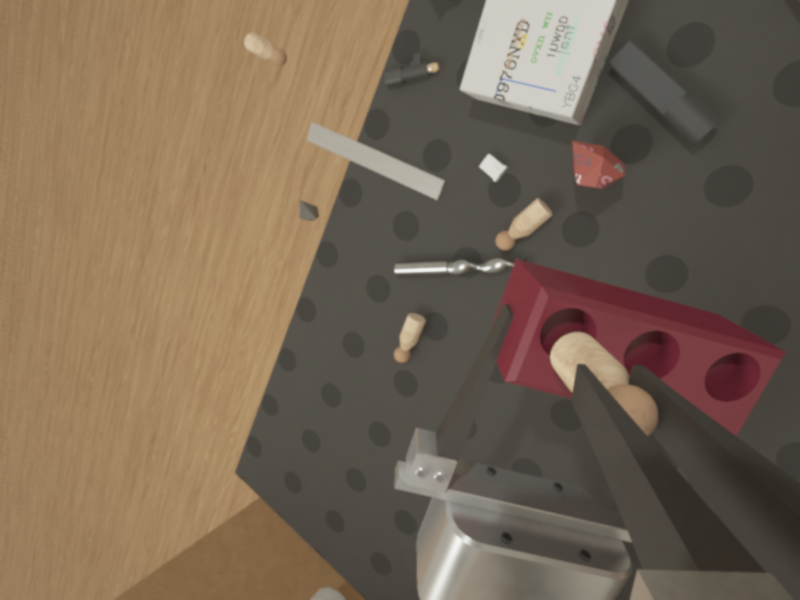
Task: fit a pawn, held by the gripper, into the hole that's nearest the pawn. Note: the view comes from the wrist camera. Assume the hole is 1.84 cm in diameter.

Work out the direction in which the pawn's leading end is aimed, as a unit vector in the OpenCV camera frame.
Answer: [-0.01, -0.29, 0.96]

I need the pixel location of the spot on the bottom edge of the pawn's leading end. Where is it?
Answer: (571, 374)

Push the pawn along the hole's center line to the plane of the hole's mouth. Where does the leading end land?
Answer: (563, 341)

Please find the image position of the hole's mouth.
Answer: (568, 334)

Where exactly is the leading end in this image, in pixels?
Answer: (574, 354)

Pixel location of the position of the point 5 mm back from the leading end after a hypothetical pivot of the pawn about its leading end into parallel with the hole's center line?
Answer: (579, 361)

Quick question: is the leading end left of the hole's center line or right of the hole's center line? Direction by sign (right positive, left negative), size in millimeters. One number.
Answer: -1.3

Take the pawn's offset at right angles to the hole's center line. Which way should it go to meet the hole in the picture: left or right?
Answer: Right

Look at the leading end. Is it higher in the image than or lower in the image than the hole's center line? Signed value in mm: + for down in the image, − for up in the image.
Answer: 2.3

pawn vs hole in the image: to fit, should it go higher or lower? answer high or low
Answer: high
